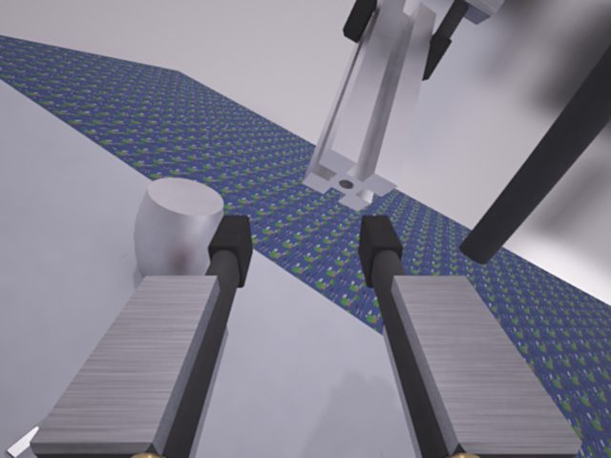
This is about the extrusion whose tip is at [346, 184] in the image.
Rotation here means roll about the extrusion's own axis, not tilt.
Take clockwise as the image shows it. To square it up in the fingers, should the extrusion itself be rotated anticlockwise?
yes
